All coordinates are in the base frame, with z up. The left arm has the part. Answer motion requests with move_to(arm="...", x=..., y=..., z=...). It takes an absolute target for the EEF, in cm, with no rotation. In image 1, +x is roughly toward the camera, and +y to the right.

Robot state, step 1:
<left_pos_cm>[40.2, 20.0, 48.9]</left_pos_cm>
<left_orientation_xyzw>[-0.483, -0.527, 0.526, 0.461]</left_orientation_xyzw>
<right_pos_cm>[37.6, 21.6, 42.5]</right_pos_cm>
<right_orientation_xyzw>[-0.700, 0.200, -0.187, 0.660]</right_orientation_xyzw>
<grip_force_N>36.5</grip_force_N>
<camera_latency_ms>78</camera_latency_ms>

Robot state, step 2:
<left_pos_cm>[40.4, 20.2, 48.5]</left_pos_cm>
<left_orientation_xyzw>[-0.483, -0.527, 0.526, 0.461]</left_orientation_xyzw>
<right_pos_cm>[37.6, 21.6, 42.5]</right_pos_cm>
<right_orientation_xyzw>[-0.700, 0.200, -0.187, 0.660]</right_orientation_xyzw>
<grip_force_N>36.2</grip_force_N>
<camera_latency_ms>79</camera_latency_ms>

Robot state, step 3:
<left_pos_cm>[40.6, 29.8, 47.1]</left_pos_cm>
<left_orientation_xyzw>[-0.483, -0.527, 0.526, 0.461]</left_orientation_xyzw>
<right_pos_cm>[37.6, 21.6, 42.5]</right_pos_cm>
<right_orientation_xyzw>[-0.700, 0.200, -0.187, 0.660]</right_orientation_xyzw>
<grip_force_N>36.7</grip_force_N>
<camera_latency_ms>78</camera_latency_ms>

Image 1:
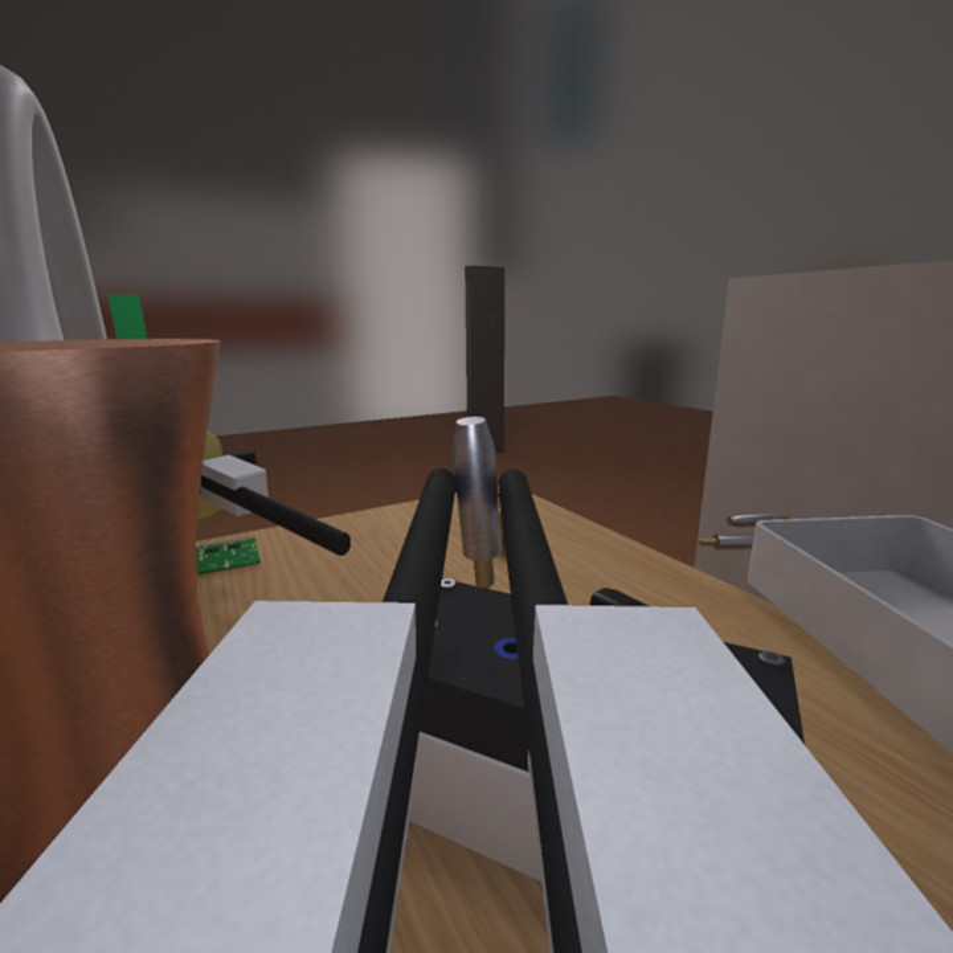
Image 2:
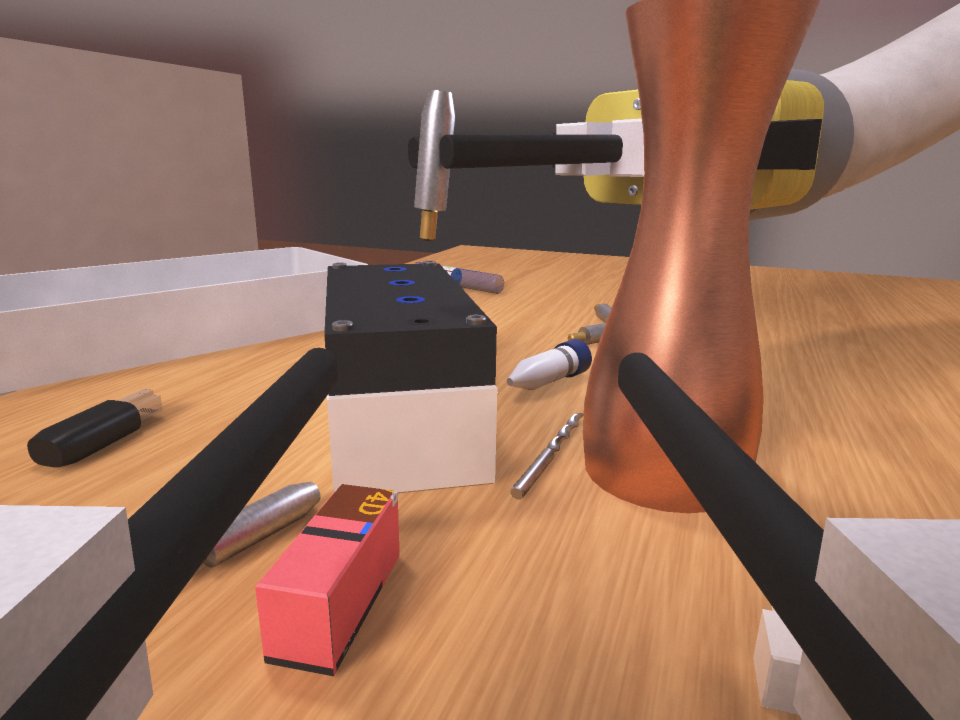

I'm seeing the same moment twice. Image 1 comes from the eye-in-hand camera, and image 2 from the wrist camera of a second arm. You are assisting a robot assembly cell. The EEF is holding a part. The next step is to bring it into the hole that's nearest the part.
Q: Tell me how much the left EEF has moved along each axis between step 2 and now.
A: [0.2, 9.6, -1.4]
